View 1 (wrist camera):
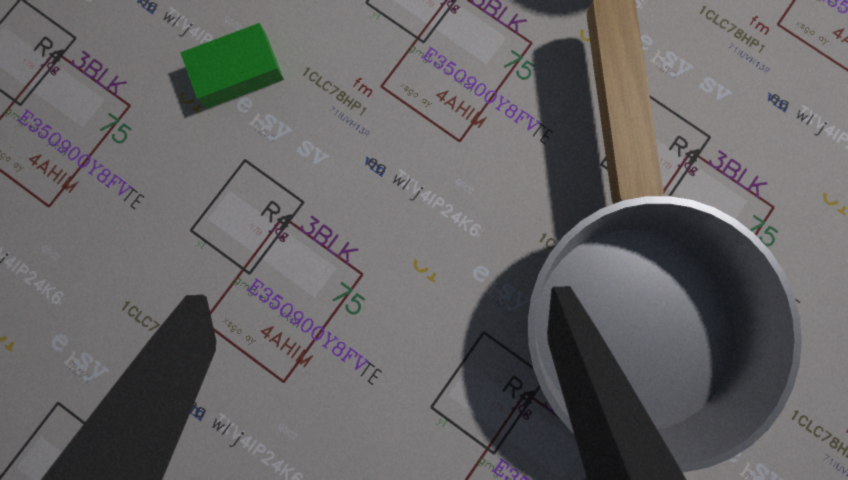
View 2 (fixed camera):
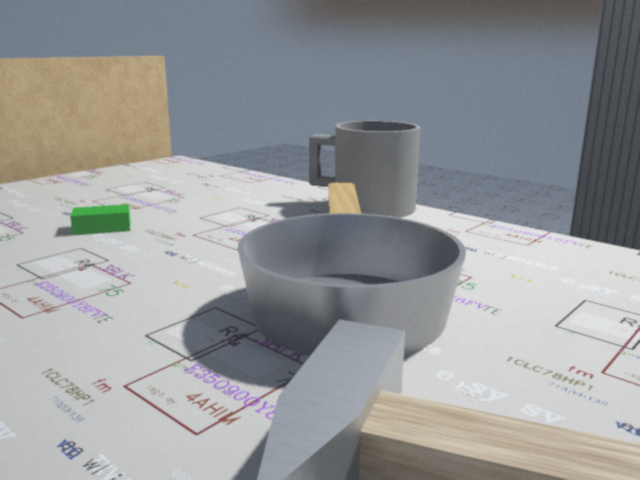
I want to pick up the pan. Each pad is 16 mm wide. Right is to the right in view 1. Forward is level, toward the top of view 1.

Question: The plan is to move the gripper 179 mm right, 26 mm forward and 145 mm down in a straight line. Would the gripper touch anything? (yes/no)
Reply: no
